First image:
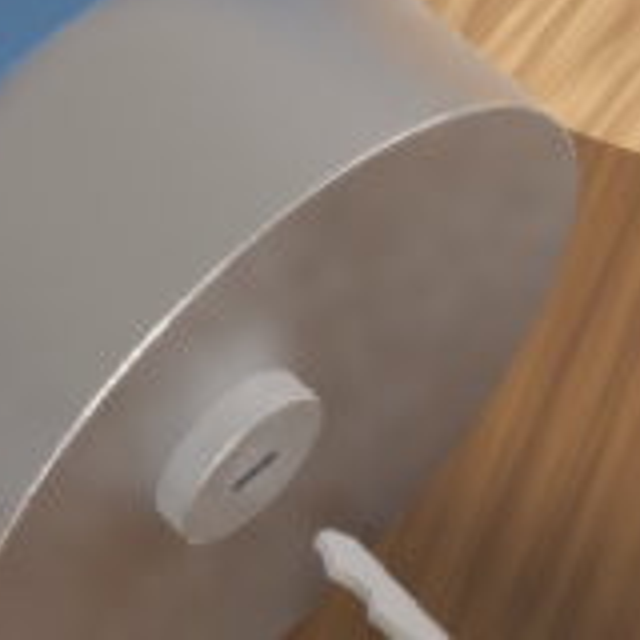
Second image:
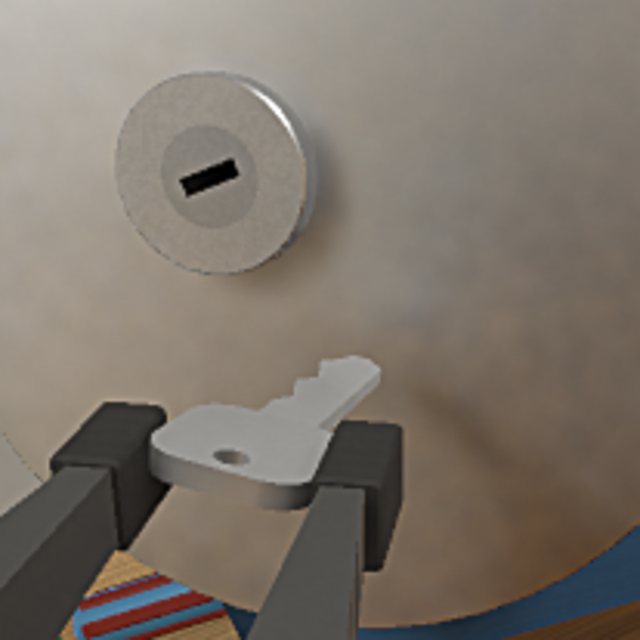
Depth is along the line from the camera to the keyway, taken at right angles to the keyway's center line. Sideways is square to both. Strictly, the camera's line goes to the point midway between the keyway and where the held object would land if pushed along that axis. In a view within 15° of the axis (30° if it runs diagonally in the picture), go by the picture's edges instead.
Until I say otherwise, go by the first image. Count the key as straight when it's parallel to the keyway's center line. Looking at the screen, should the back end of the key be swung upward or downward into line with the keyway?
upward
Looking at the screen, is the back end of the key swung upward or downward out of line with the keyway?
downward
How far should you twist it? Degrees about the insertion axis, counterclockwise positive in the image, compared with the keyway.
+32.9
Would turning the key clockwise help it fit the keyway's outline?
No.
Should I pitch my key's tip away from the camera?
No.
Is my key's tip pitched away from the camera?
Yes.
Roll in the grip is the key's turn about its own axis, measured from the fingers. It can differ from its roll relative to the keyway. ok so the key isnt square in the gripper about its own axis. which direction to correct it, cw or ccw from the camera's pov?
ccw
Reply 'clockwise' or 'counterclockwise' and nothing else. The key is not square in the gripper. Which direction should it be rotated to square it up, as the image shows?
counterclockwise
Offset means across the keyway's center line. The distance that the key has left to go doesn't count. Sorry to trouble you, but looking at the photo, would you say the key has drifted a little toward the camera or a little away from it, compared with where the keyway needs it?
away
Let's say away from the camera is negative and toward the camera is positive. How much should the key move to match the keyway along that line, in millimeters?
+33.0 mm
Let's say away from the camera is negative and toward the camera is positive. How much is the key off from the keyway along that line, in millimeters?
-33.0 mm
